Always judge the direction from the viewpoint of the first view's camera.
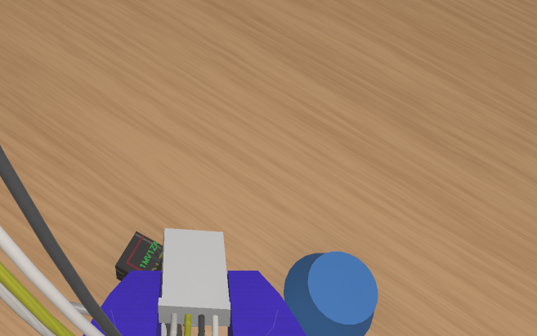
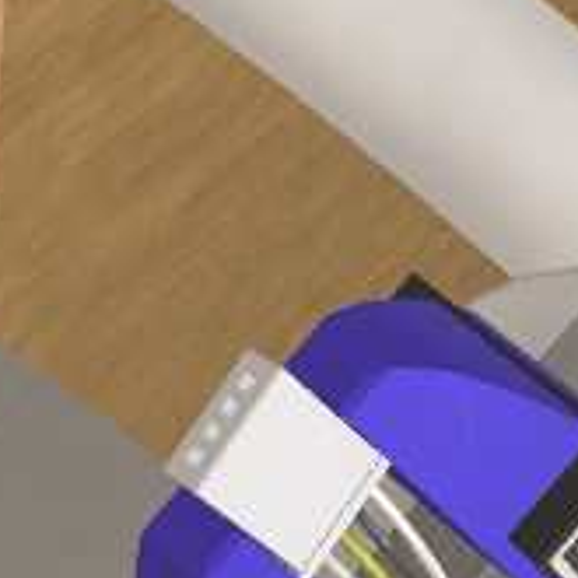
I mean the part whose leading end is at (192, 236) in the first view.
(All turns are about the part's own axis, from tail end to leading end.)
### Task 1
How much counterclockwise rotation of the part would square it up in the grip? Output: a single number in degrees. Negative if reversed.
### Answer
7

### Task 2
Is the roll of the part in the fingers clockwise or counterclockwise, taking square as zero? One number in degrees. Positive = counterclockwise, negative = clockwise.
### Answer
-7
